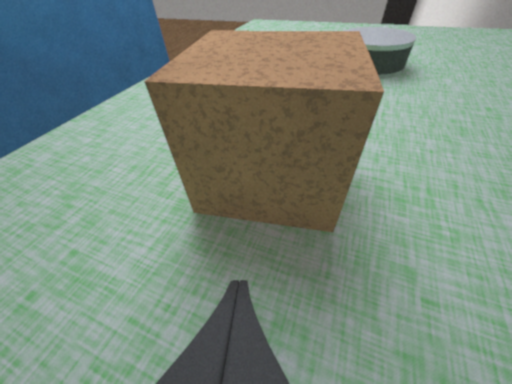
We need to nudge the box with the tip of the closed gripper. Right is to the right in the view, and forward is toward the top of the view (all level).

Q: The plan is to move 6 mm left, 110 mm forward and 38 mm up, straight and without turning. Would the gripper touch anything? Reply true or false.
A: true
